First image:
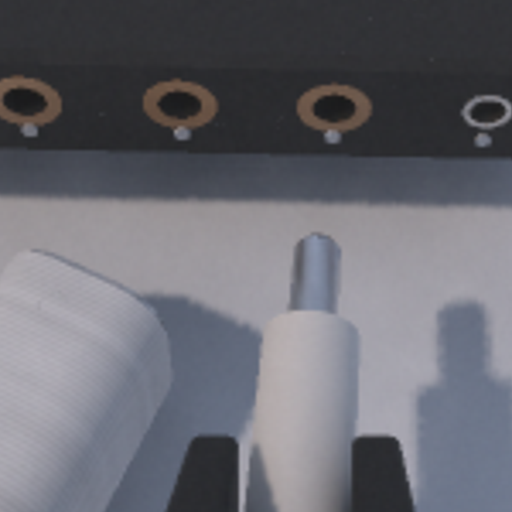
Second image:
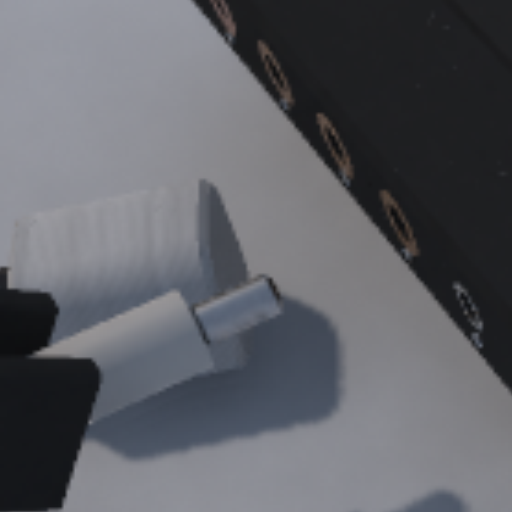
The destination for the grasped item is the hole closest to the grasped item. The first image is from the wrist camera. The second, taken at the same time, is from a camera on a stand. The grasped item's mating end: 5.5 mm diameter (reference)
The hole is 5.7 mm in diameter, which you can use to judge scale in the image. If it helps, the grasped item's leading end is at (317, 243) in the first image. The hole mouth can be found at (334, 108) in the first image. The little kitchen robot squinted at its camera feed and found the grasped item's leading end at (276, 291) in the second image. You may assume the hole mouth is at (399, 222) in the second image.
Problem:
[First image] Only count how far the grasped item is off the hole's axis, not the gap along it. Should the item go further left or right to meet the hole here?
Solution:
right

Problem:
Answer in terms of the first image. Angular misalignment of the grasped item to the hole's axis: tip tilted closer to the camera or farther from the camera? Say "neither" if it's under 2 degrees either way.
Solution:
neither

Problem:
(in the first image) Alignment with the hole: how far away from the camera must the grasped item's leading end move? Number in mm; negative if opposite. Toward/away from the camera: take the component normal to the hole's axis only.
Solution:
-2.5

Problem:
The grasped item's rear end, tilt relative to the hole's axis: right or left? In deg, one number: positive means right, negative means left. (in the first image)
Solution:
-3
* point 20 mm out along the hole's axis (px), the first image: (333, 254)
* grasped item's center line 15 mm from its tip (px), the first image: (308, 374)
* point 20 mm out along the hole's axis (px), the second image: (255, 294)
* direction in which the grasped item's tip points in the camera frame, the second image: [0.85, -0.41, 0.32]
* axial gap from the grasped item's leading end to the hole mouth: 17.1 mm
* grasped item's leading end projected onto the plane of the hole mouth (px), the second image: (398, 230)
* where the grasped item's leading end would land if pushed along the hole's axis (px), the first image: (320, 120)
